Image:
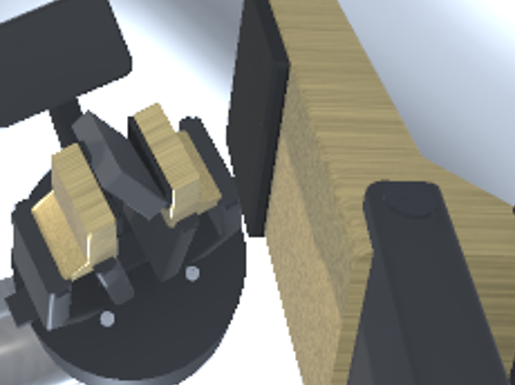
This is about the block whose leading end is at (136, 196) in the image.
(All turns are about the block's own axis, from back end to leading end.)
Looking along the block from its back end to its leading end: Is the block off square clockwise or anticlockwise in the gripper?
Clockwise
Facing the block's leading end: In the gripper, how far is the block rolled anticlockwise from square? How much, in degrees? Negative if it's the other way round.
+25
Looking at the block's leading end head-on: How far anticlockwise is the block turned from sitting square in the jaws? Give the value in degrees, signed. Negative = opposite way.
+25
